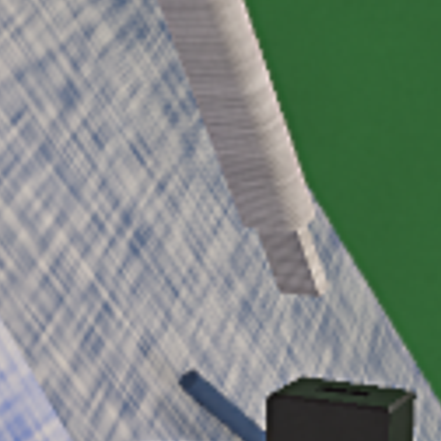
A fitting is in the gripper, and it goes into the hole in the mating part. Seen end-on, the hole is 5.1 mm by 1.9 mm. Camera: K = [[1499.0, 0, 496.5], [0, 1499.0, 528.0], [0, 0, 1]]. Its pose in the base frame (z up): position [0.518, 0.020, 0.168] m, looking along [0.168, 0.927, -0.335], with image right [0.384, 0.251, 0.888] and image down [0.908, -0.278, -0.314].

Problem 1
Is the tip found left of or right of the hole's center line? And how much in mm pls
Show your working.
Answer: Tip at x=304, y=290, hole at x=343, y=391
Gap along the axis ≈ 9.6 mm
Pushed straight in, it lands at x=300, y=390
Its miss has a component of 42.6 px left
Scale that way ≈ 10.36 px/mm
Offset = 42.6 / 10.36 = 4.1 mm
Final answer: 4.1 mm left
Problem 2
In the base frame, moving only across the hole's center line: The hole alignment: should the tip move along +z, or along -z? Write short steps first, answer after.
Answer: Move right ≈ 4.1 mm, along [0.44, 0.35, 0.83]
Move farther from the camera ≈ 0.5 mm, along [-0.16, 0.94, -0.31]
z: 4.1 × 0.83 + 0.5 × -0.31 = 3.2 mm
Final answer: +z
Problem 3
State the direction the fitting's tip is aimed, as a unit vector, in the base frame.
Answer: [0.86, 0.44, -0.25]
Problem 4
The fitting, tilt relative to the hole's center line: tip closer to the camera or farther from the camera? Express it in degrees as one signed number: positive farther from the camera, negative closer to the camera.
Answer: 21
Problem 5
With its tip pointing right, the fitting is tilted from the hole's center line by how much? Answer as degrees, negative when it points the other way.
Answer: 19
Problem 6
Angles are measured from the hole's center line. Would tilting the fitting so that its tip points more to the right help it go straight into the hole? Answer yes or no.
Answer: no
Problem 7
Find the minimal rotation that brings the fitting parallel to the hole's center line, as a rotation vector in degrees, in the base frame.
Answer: [-12, 11, -23]
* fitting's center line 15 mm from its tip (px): x=253, y=148
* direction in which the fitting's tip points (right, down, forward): [0.22, 0.74, 0.63]
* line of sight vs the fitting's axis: 61 degrees
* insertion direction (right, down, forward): [-0.08, 0.95, 0.31]
